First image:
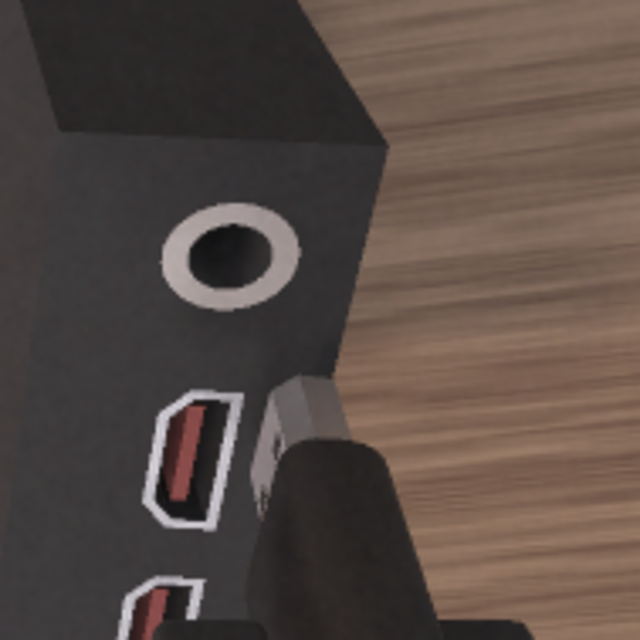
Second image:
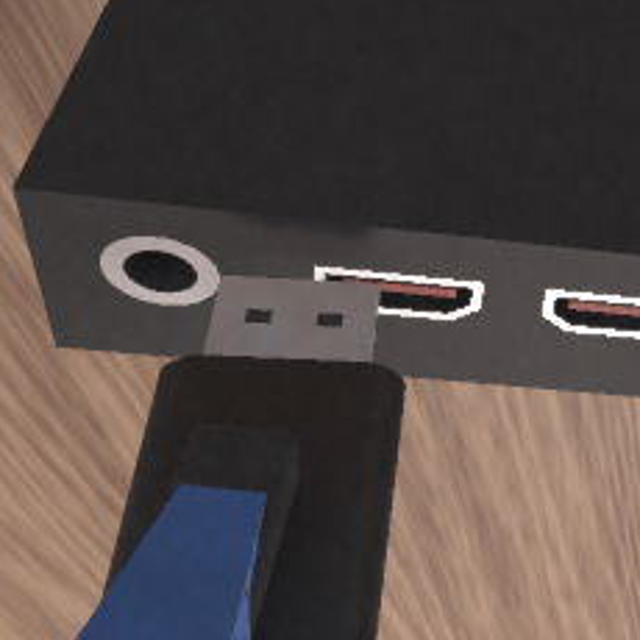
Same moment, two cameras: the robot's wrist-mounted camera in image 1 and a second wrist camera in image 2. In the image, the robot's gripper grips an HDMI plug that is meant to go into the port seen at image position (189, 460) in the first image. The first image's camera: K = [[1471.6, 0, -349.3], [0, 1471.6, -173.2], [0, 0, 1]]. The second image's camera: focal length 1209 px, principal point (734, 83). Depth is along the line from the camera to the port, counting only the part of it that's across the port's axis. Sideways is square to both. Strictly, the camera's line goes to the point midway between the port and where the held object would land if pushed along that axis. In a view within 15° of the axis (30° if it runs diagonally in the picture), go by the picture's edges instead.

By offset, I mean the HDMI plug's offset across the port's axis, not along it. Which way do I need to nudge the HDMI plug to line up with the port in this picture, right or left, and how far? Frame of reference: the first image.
Left, 8.5 mm
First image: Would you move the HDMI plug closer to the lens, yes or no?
No
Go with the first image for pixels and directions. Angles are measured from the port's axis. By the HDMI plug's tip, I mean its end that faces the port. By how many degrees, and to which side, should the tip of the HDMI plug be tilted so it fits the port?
6.1° to the left
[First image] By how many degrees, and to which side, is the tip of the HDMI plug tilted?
6.1° to the right
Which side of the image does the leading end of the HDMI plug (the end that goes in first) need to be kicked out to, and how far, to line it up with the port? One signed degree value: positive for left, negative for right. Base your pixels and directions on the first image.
6.1°
